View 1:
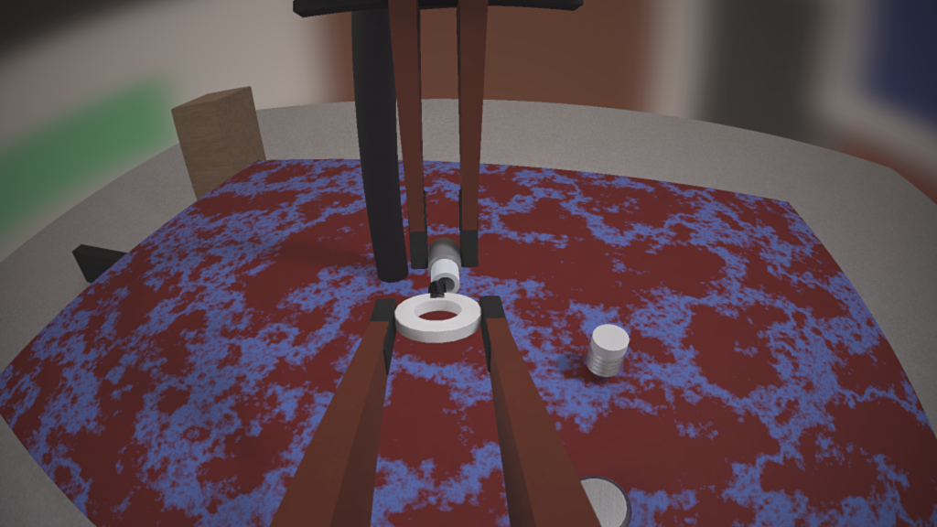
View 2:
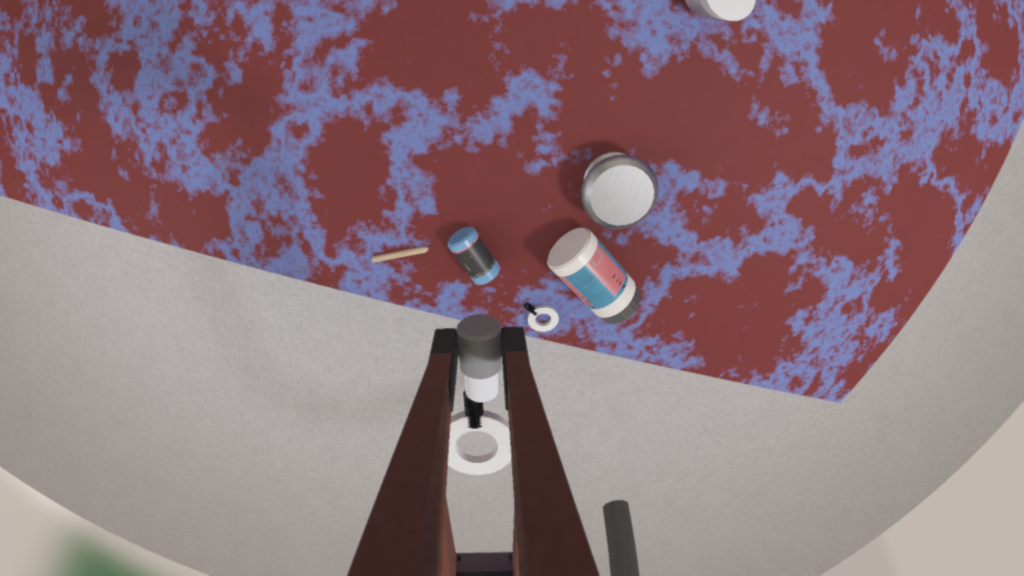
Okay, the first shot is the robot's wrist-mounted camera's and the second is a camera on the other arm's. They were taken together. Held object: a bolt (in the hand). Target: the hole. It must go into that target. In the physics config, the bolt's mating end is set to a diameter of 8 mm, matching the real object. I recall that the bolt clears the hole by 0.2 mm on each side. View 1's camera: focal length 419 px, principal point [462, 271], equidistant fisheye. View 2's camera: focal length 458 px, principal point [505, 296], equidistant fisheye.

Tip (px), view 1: [437, 288]
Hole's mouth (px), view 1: [445, 285]
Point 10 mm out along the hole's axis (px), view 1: [445, 298]
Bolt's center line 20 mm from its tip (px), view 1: [437, 307]
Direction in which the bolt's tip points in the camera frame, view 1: [-0.07, -0.35, 0.93]
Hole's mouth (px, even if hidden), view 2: [481, 390]
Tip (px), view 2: [472, 392]
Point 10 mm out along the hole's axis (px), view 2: [482, 407]
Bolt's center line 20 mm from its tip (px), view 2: [475, 431]
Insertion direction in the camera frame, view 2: [0.00, -0.84, -0.54]
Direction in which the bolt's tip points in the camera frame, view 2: [-0.03, -0.93, -0.37]
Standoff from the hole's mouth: 1 mm
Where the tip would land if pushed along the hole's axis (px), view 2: [472, 389]
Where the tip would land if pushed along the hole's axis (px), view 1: [437, 286]

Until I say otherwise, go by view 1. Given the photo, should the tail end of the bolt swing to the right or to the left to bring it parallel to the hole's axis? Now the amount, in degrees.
Left, 1°

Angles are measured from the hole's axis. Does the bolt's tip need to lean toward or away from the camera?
It needs to lean toward the camera.

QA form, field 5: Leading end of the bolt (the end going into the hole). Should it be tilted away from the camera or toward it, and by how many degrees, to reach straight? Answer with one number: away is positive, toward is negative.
-11°

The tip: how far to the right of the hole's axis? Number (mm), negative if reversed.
-4
